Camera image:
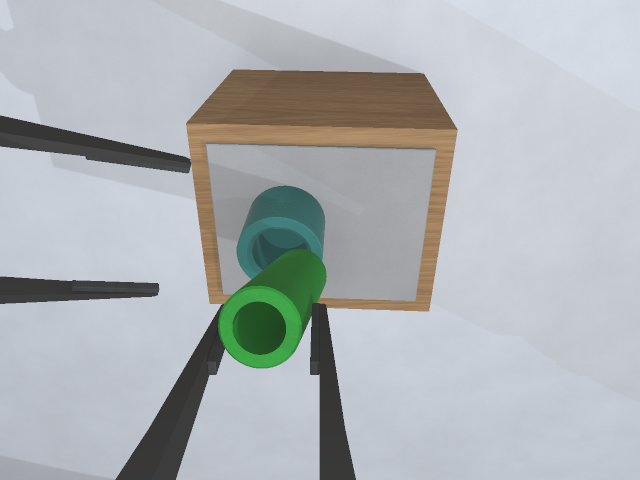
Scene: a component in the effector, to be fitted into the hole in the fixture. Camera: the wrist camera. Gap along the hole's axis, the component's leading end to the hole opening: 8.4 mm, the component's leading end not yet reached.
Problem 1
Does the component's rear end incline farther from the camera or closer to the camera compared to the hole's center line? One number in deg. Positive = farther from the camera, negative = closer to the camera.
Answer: -24
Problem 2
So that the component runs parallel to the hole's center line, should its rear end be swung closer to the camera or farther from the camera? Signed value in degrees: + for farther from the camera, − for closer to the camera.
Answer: 24
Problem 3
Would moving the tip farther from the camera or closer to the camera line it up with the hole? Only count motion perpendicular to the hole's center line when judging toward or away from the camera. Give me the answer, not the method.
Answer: Closer
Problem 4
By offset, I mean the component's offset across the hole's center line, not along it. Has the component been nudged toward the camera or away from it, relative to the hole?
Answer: Away from it
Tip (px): [299, 275]
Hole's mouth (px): [279, 255]
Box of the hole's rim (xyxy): [251, 231, 307, 278]
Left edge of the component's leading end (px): [273, 270]
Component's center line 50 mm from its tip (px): [278, 303]
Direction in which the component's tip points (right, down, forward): [0.10, -0.11, 0.99]
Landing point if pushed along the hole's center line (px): [301, 264]
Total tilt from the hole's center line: 25°
